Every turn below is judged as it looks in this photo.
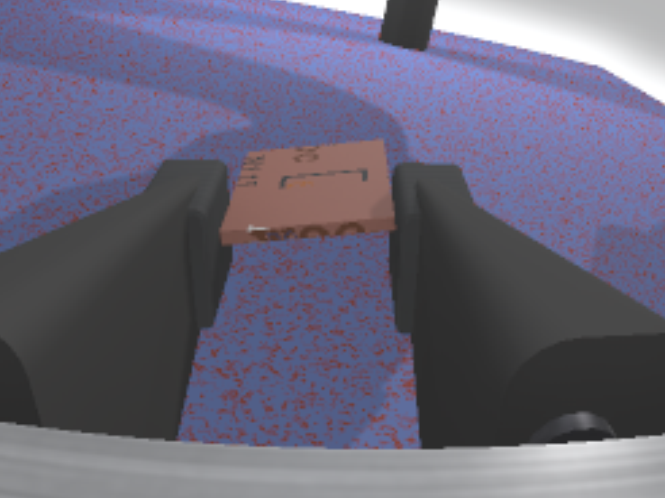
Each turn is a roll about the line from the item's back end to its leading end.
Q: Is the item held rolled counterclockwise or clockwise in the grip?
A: Counterclockwise
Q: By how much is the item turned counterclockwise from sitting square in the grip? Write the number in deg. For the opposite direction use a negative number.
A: 7
